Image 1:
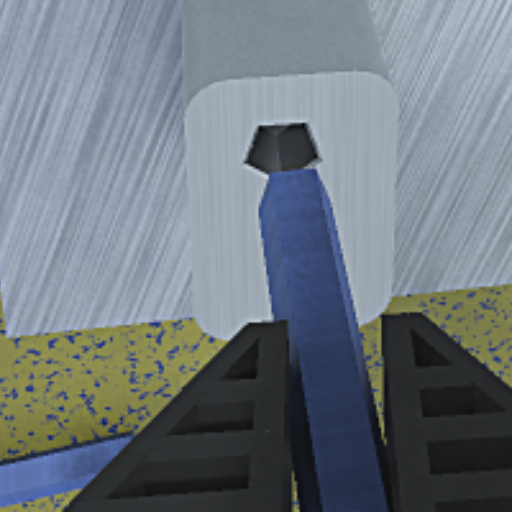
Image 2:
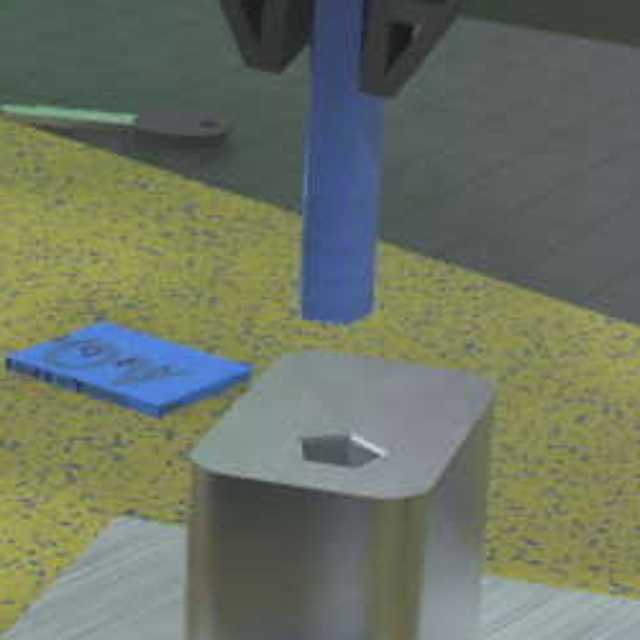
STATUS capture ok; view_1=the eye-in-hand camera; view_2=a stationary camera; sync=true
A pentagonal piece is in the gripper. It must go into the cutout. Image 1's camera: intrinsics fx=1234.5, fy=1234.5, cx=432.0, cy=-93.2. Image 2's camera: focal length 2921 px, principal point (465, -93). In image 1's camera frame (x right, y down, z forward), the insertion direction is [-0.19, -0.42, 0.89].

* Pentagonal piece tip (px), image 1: (294, 196)
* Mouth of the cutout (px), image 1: (282, 153)
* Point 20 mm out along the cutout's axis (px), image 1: (298, 261)
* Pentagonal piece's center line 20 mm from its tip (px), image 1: (317, 327)
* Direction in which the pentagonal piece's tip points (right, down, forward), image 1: [-0.21, -0.41, 0.89]
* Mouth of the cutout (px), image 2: (338, 450)
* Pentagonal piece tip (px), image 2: (332, 312)
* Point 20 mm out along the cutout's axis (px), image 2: (350, 271)
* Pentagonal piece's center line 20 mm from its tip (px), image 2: (341, 125)
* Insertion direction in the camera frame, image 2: [-0.07, 0.98, 0.18]
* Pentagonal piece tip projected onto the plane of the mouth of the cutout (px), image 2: (322, 474)
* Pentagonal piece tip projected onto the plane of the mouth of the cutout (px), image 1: (280, 104)

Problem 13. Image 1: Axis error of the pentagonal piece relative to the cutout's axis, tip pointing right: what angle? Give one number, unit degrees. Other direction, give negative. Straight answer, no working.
-1

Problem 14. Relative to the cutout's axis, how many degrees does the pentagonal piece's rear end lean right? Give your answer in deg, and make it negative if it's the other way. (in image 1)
1

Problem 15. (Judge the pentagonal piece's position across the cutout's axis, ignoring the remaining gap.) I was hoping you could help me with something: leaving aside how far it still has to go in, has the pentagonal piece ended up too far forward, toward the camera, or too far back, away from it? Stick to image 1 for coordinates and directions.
forward

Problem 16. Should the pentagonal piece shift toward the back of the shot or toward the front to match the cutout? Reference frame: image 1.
Toward the back

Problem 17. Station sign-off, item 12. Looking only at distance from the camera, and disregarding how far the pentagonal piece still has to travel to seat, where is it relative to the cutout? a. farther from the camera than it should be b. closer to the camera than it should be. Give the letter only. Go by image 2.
b

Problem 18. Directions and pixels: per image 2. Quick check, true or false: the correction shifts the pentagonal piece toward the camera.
False
